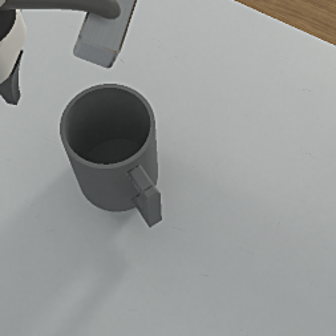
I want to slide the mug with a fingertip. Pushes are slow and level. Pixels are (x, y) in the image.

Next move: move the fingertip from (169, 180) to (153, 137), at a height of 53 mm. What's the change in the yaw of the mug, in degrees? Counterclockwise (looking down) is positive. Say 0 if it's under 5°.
36
